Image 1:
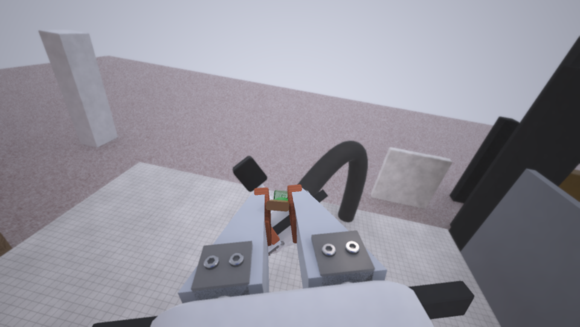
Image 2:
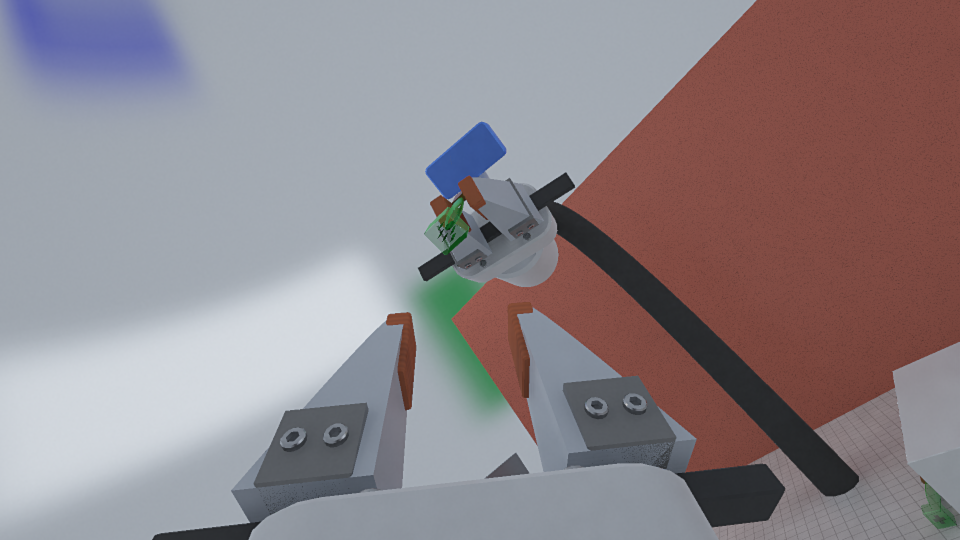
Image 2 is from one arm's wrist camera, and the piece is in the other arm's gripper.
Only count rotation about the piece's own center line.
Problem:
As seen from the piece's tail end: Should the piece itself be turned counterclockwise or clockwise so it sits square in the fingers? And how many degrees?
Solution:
counterclockwise, 9.5°
